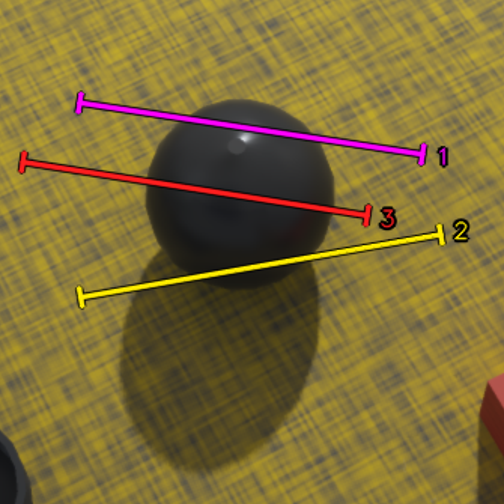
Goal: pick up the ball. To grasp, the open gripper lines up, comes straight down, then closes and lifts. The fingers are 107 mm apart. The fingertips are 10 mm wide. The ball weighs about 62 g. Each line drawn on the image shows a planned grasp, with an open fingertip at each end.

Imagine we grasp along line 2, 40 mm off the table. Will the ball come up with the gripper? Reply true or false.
false
